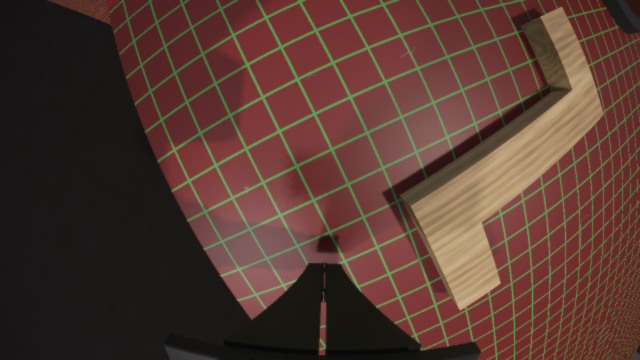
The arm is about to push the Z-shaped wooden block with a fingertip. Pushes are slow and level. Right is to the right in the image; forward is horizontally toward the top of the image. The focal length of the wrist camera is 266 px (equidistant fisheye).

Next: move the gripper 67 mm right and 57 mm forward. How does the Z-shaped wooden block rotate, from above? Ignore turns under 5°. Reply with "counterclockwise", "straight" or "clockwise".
clockwise

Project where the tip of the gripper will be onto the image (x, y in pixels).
(459, 156)

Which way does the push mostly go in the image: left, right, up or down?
right

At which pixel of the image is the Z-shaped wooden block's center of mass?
(525, 148)
